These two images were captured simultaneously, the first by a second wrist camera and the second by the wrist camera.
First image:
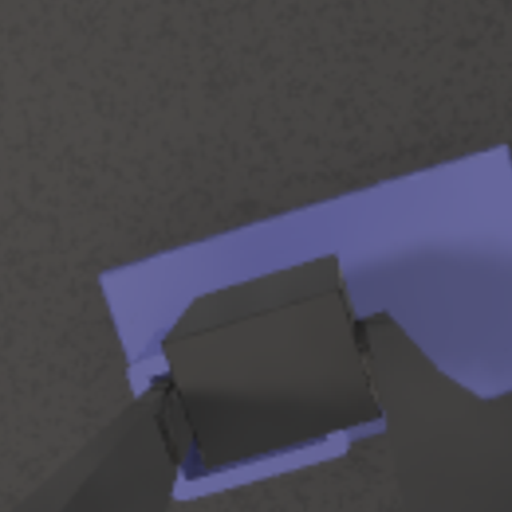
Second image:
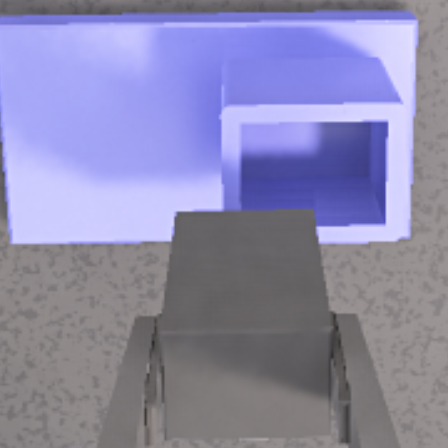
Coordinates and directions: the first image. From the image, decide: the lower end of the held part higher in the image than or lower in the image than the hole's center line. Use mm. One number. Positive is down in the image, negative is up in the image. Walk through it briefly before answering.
Leading end at (282, 326), hole at (238, 409)
Gap along the axis ≈ 6.4 mm
Pushed straight in, it lands at (283, 319)
Its miss has a component of 90.8 px up in the image
Scale that way ≈ 4.75 px/mm
Offset = 90.8 / 4.75 = 19.1 mm
Answer: -19.1
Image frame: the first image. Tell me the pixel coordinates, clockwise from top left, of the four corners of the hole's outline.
(148, 378), (292, 333), (328, 440), (186, 482)
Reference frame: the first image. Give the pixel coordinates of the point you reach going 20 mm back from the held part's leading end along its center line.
(278, 346)
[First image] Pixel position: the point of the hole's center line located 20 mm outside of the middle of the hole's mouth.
(230, 439)
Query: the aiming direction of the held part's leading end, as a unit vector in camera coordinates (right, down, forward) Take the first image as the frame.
[0.05, -0.15, 0.99]
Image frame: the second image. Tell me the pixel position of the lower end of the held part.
(245, 255)
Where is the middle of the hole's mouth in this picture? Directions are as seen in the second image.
(313, 175)
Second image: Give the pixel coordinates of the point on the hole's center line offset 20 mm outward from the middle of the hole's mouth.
(321, 215)
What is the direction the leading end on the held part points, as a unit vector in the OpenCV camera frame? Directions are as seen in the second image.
[-0.02, -0.29, 0.96]
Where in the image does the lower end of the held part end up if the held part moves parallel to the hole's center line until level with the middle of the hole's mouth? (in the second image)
(245, 241)
